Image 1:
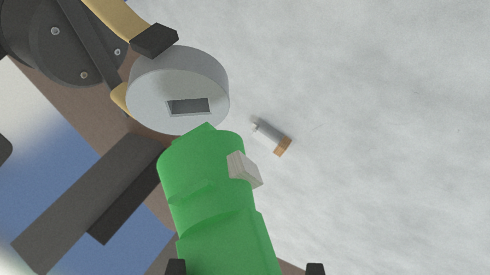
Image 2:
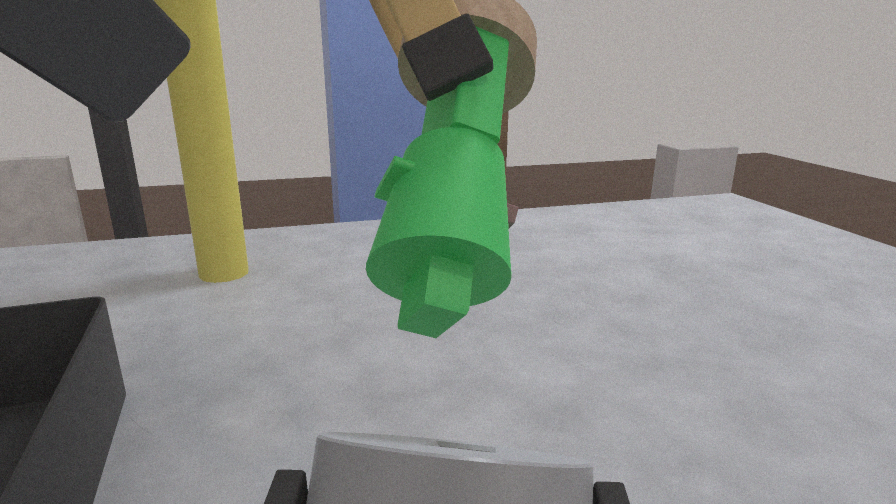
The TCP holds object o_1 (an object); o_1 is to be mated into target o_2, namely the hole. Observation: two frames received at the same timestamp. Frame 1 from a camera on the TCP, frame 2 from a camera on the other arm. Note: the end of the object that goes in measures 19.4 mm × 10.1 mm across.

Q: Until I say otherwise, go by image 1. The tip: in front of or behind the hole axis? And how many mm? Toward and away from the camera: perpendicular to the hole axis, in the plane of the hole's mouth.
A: 10.6 mm in front
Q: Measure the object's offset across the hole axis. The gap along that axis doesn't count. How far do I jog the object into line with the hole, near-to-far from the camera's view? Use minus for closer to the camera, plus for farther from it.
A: +10.6 mm
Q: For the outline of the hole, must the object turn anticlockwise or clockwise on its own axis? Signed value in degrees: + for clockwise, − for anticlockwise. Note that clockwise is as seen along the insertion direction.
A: +25
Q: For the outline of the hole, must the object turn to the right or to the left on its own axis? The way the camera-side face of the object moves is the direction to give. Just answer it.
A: Right
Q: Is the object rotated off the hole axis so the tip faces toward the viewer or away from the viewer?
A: Away
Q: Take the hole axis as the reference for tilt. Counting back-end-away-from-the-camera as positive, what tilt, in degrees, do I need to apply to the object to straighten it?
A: 2 degrees
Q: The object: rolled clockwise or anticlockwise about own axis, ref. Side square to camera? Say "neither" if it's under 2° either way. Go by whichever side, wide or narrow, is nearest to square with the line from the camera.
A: Anticlockwise
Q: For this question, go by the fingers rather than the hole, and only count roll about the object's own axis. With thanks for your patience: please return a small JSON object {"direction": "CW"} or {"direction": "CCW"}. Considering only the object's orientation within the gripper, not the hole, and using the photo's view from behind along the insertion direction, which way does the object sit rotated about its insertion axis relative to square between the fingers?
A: {"direction": "CCW"}
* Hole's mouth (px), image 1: (189, 107)
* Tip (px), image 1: (195, 135)
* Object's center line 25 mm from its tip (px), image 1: (207, 184)
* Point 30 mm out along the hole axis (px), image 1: (187, 157)
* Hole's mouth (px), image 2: (462, 446)
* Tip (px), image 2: (430, 322)
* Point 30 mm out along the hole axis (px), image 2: (475, 300)
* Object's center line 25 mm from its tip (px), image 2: (444, 226)
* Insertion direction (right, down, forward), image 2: [-0.10, 0.96, -0.27]
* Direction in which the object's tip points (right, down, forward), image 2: [-0.12, 0.87, -0.47]
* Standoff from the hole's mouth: 25.2 mm
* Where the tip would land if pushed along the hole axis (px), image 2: (417, 440)
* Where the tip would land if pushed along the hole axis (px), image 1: (196, 94)
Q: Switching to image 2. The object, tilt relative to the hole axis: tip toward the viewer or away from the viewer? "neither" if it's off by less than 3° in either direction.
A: Toward
